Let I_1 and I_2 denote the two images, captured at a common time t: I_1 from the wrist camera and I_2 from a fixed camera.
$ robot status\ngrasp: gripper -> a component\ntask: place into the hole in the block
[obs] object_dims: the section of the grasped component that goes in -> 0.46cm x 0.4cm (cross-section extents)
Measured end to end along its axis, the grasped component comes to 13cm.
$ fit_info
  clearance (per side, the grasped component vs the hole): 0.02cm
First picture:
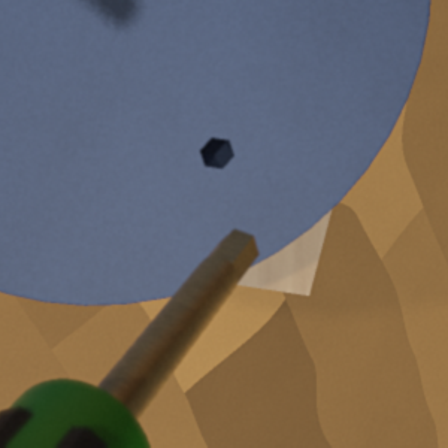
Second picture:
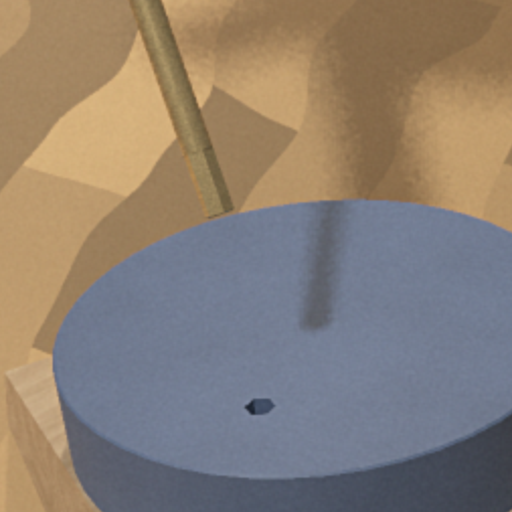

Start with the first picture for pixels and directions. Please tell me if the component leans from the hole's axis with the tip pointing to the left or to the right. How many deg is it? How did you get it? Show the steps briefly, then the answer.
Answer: Tip at [240, 246]
30 mm back along its center line: [162, 345]
If it were straight, that would be at [318, 376]
The difference has a component of 147.3 px to the left
At about 10.23 px/mm, that's 147.3 / 10.23 = 14.4 mm
Its tail end leans asin(14.4 / 30) = 29° that way, so its tip points to the right
So: Right, 29 deg
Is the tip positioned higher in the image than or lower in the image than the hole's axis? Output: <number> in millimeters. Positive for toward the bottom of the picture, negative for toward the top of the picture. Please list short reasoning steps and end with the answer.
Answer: Tip at [240, 246], hole at [217, 153]
Gap along the axis ≈ 32.0 mm
Pushed straight in, it lands at [182, 150]
Its miss has a component of 3.0 px toward the top of the picture
Scale that way ≈ 6.82 px/mm
Offset = 3.0 / 6.82 = 0.4 mm
So: -0.4
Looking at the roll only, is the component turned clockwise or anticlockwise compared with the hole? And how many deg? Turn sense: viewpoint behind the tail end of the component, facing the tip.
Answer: Clockwise, 1 deg
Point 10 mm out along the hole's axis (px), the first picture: [234, 180]
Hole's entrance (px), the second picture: [260, 406]
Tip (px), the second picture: [220, 214]
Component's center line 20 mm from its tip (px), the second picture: [175, 87]
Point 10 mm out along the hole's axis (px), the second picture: [252, 352]
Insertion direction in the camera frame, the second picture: [0.16, 0.84, 0.52]
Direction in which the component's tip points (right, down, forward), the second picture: [0.34, 0.94, 0.07]
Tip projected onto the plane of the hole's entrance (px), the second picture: [245, 393]
